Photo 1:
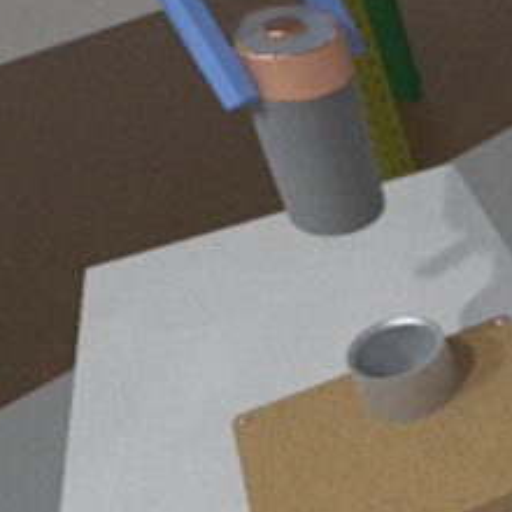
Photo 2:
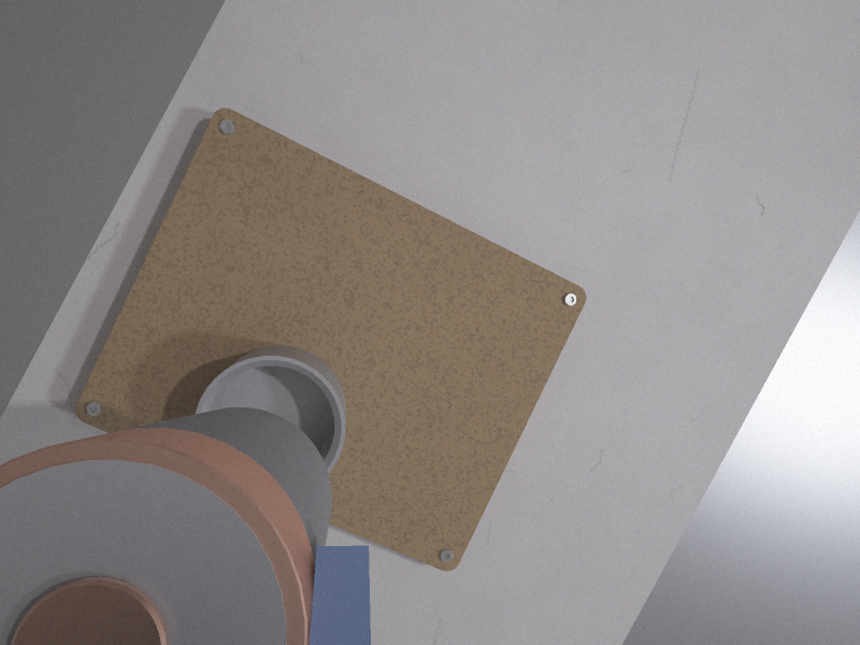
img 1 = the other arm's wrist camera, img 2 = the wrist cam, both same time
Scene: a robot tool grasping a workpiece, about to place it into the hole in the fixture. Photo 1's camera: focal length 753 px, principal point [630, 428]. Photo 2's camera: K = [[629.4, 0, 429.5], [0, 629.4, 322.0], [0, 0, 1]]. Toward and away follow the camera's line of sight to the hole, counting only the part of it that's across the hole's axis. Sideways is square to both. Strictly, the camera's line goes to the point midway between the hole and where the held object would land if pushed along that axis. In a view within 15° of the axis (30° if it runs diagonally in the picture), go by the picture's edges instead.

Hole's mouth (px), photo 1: [395, 346]
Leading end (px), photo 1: [337, 207]
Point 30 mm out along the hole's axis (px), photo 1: [371, 288]
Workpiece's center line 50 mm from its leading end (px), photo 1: [295, 67]
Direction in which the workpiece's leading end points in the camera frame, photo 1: [-0.05, 0.61, 0.79]
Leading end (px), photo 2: [236, 502]
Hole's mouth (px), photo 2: [270, 429]
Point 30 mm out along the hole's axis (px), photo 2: [255, 460]
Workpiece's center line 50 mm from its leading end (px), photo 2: [140, 602]
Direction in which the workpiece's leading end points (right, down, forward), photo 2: [-0.12, 0.09, 0.99]
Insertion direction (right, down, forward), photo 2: [-0.13, -0.08, 0.99]
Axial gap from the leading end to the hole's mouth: 67.4 mm
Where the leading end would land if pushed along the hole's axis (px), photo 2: [278, 415]
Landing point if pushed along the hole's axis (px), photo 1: [397, 352]
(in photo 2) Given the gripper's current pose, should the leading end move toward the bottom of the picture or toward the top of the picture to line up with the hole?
Down
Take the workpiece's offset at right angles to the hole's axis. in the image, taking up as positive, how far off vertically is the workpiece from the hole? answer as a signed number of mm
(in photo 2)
+3.9 mm
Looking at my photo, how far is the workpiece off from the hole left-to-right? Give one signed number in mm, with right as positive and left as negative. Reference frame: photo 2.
+2.1 mm
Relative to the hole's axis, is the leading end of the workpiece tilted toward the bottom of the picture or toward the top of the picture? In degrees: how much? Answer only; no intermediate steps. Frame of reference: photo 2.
Down, 10 deg
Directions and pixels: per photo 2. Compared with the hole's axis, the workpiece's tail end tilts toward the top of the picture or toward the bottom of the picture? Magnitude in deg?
Up, 10 deg
